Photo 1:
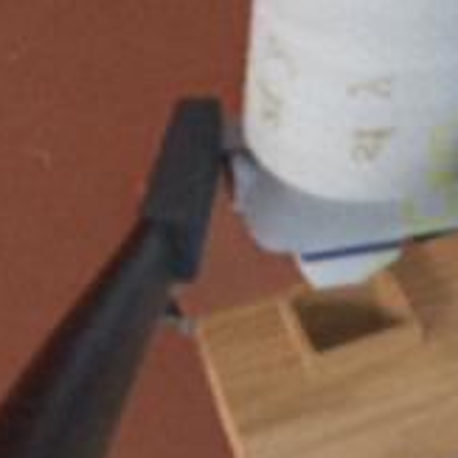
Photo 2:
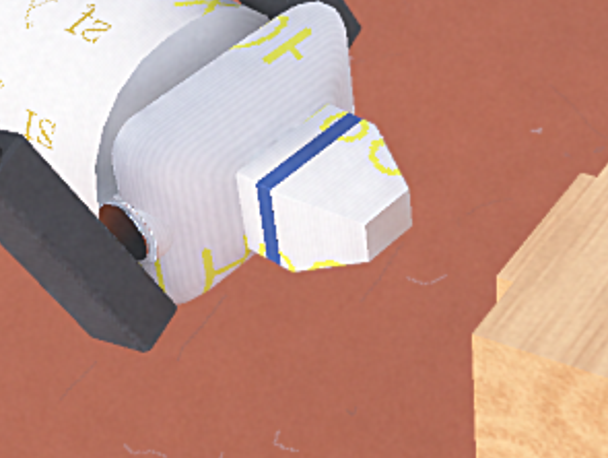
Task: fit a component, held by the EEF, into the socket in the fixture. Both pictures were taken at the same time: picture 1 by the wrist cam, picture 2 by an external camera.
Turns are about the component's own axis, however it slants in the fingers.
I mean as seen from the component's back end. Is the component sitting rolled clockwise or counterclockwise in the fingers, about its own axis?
Counterclockwise
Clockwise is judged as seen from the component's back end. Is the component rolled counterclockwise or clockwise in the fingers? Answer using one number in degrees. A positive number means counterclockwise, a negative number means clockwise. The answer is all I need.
18.5
